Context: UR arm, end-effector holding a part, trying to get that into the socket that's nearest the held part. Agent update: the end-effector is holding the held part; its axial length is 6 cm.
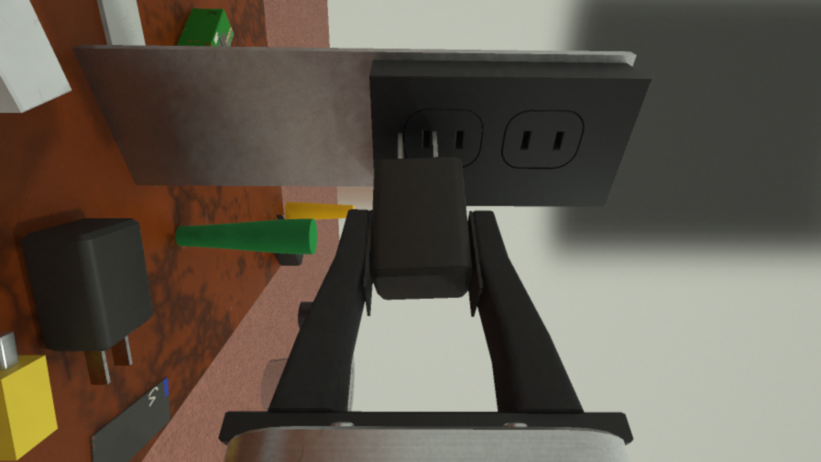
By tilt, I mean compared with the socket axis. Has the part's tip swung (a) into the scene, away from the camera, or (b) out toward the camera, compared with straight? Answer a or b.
b
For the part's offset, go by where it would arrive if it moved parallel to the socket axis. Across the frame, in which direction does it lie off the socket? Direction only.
left
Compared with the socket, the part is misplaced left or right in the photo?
Left
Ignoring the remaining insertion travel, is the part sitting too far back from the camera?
No.
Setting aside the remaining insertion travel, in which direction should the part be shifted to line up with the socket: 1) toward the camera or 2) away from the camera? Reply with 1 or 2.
2
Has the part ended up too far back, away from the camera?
No
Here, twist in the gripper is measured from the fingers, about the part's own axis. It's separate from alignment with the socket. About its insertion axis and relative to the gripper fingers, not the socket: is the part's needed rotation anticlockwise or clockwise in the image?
clockwise
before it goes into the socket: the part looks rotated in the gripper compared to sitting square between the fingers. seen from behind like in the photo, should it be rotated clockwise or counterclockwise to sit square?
clockwise
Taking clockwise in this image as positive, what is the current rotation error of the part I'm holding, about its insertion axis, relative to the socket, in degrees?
-5°
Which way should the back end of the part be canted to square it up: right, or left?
It should be canted right.
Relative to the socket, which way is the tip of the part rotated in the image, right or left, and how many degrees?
Right, 3 degrees
